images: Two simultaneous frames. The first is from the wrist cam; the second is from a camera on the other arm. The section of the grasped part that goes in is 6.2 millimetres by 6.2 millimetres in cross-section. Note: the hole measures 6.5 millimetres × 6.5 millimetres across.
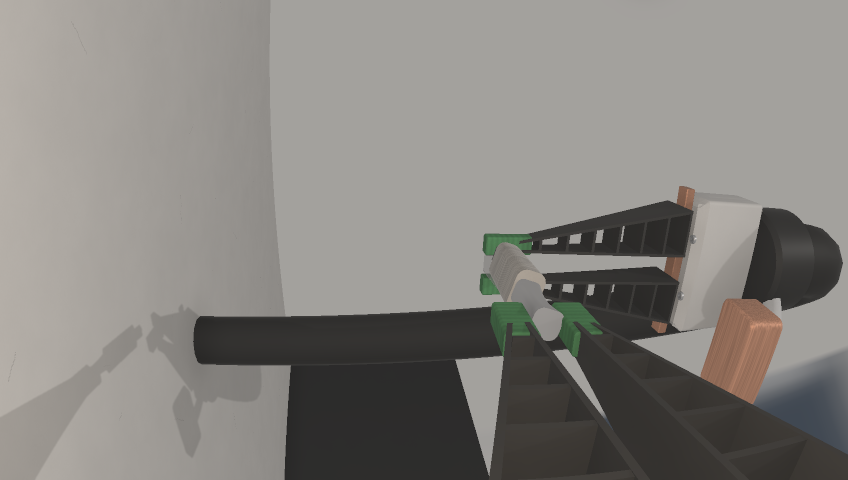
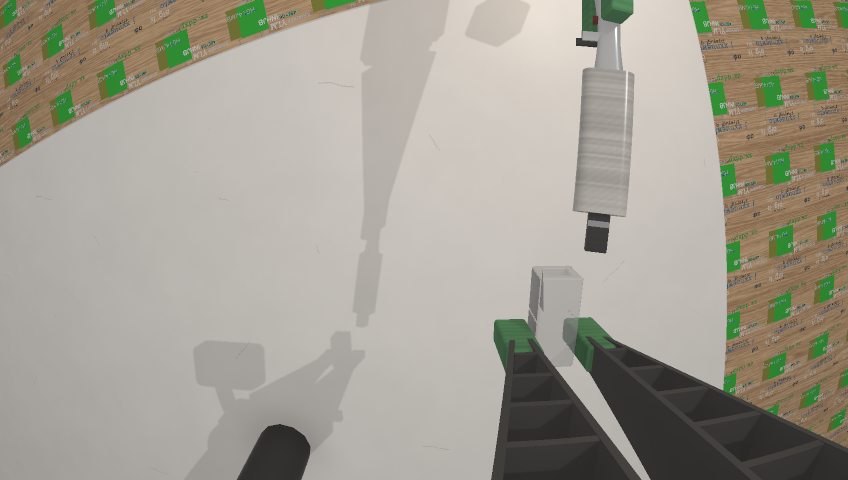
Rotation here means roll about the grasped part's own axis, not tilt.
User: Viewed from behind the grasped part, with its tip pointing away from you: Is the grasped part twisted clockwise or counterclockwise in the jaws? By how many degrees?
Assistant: 17.2° clockwise

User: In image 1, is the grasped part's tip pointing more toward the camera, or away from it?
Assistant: Away
